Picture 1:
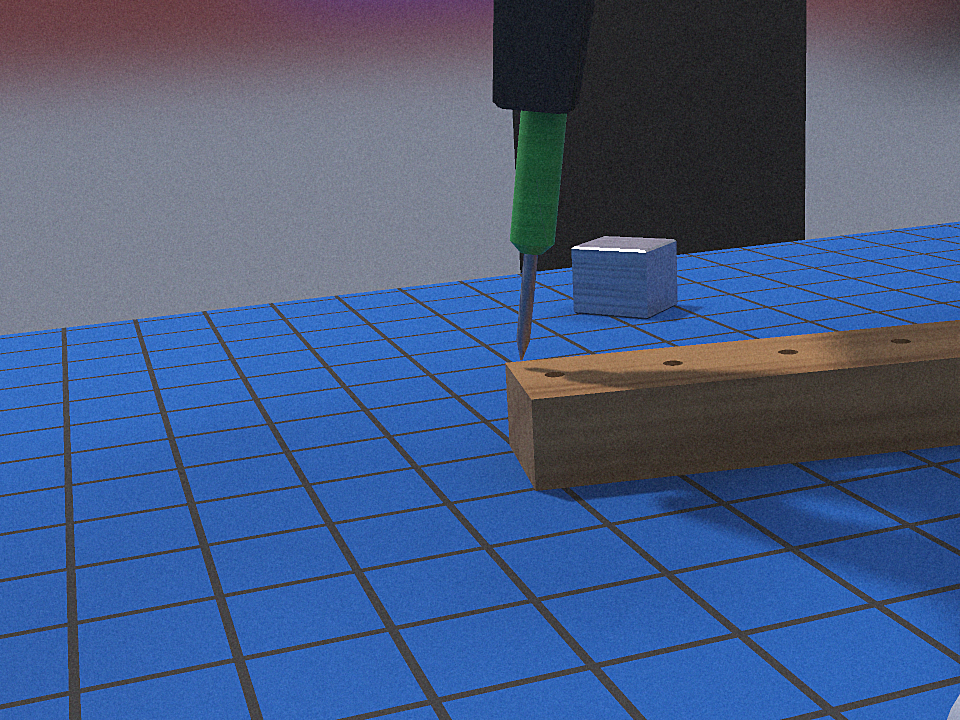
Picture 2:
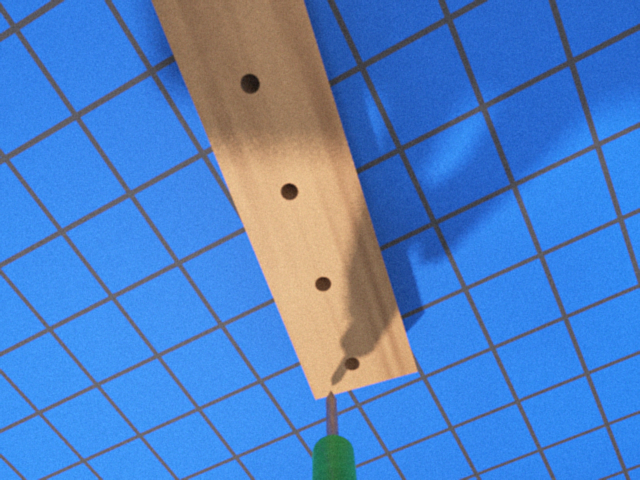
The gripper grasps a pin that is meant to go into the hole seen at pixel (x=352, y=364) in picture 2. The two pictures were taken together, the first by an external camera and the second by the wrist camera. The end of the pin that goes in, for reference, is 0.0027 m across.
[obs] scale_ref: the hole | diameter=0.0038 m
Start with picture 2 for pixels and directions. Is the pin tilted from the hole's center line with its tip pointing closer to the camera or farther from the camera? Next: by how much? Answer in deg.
farther, 8°

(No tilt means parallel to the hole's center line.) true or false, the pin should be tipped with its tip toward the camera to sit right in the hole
true

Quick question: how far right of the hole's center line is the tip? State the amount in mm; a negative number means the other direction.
-5.7

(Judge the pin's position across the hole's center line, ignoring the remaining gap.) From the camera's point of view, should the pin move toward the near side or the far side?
Toward the near side.

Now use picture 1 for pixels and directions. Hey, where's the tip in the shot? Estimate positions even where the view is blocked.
(521, 360)

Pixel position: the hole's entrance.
(554, 374)

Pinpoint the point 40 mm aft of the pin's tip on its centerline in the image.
(540, 149)

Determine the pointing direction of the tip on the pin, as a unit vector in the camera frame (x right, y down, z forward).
[-0.08, 0.96, 0.26]

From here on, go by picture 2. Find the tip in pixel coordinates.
(330, 391)

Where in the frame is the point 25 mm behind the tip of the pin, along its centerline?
(333, 460)

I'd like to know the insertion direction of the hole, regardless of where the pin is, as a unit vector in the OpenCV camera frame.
[-0.01, -0.36, 0.93]

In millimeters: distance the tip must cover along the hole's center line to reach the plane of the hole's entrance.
1.4 mm

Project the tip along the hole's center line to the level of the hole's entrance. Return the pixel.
(330, 387)

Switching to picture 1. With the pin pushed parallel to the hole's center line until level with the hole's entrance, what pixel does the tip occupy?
(521, 367)
